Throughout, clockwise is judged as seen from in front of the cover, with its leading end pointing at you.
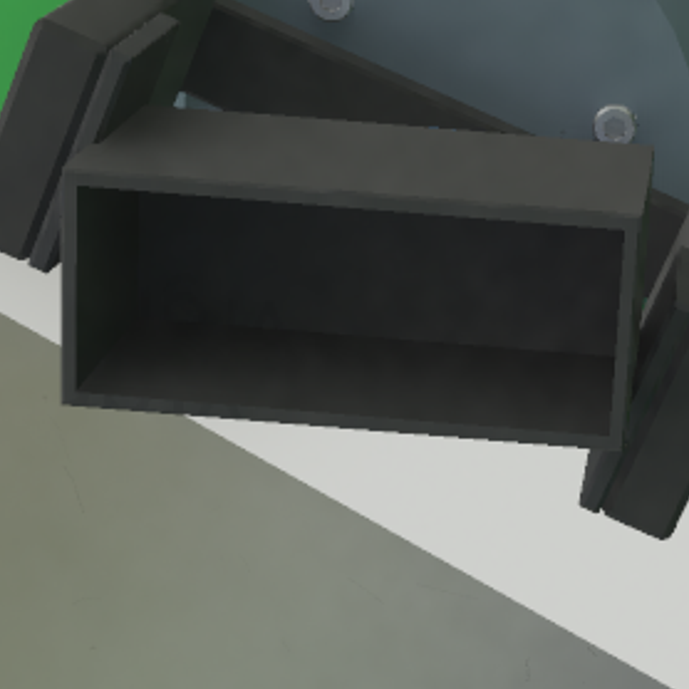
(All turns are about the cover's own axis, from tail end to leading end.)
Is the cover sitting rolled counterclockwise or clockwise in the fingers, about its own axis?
Counterclockwise

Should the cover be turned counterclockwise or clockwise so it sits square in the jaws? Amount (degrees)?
20 deg clockwise
